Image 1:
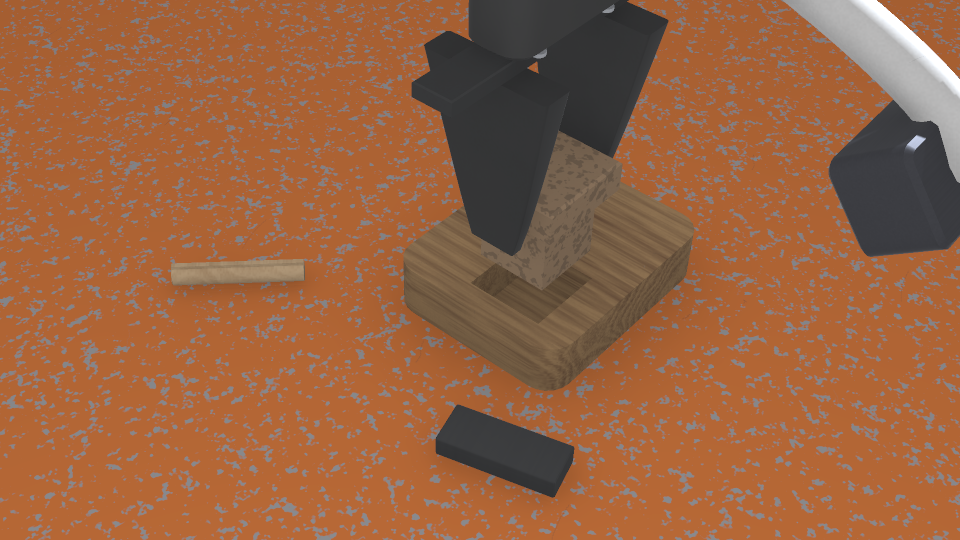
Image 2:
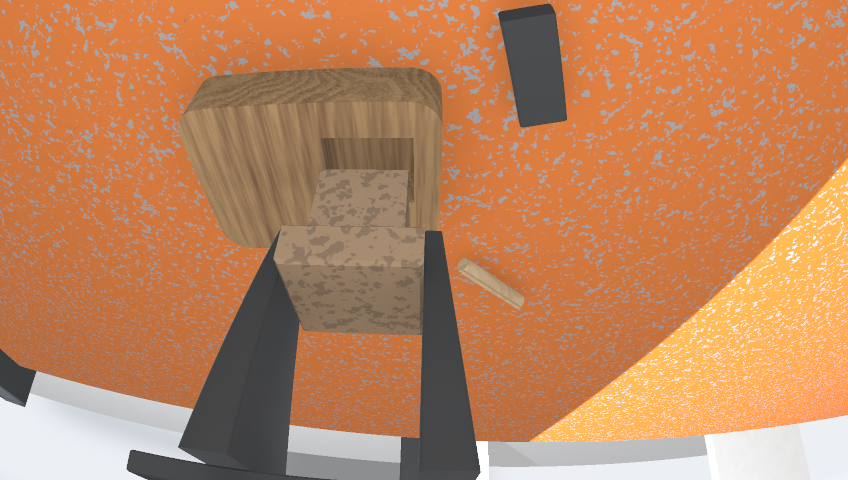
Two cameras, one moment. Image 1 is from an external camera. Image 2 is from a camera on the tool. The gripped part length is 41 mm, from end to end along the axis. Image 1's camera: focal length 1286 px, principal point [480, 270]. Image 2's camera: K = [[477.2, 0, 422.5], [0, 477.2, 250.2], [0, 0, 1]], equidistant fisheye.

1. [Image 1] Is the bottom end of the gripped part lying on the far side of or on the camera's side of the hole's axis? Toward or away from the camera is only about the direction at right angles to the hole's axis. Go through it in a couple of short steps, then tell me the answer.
Image 1: leading end at [535, 254], hole at [531, 280]
Image 2: leading end at [367, 197], hole at [369, 171]
Let g be the gap along the axis, d the offset away from image 1's camera, and s the offset to the right in image 1
s ≈ 0.9 mm
In image 1 it looks 9.3 mm out along the axis: 0.73 g + 0.68 d = 9.3
In image 2 it looks 0.6 mm across the axis (right is positive): -0.69 d - 0.72 s = 0.6
Solving: g = 14.4 mm, d = -1.8 mm
So: camera's side

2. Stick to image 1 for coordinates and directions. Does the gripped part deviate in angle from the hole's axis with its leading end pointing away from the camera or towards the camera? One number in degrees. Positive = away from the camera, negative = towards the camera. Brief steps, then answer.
If it were straight, the gripped part would be seen about 48° from end-on
It's seen about 48° from end-on
Its tail end leans 48 - 48 = 0°
So: 0
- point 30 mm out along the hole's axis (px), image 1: [535, 218]
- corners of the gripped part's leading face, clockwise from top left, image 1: [485, 256], [530, 222], [585, 253], [541, 289]
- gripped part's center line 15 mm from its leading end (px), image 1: [537, 223]
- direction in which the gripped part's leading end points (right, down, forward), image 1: [-0.02, 0.73, 0.68]
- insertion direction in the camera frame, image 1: [-0.02, 0.73, 0.68]
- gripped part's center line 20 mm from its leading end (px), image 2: [361, 244]
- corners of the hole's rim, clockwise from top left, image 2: [320, 138], [413, 138], [414, 202], [332, 201]
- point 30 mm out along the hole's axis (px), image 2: [361, 236]
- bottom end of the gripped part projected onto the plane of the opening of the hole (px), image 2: [371, 168]
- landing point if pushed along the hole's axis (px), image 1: [533, 283]

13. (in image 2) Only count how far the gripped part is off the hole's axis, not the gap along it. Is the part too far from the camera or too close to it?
Too close to the camera, by 1.8 mm.

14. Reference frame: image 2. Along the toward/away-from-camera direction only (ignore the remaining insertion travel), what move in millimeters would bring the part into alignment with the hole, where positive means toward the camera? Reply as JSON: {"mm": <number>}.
{"mm": -1.8}
